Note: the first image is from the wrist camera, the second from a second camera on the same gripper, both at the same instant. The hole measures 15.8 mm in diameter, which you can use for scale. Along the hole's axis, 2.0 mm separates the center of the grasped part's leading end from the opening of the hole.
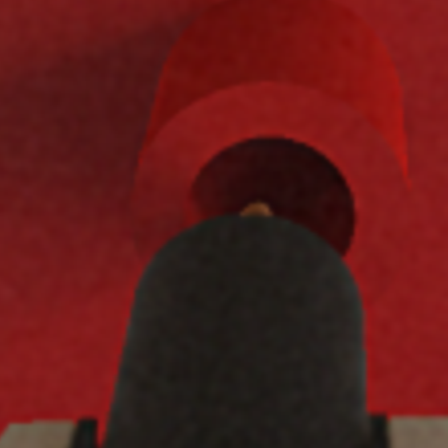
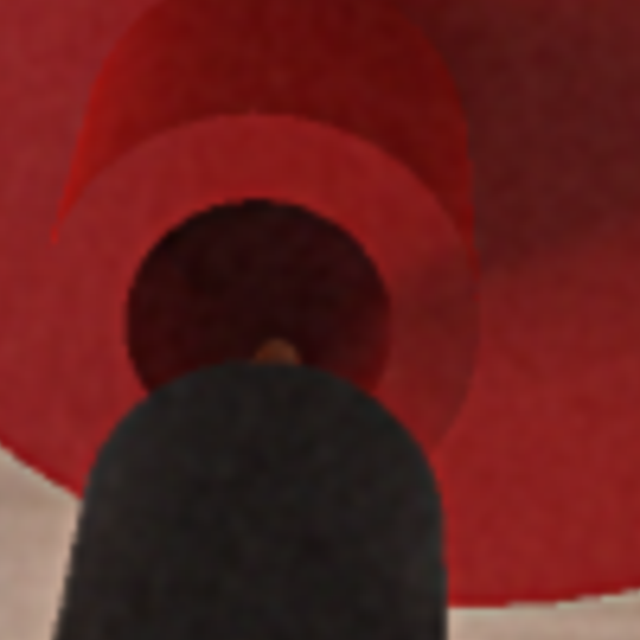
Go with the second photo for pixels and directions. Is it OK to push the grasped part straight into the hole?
Yes. It's lined up and straight, so push it straight in.
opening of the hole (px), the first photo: [270, 217]
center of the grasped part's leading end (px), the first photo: [257, 213]
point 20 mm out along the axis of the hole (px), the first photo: [263, 304]
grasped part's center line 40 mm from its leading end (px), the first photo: [240, 408]
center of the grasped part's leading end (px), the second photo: [277, 358]
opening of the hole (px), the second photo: [258, 327]
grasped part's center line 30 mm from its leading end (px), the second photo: [258, 578]
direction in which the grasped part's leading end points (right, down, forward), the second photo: [0.01, -0.45, 0.90]
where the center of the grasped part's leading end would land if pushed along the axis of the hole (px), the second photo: [278, 345]
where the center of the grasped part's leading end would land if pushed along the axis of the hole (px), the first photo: [258, 206]
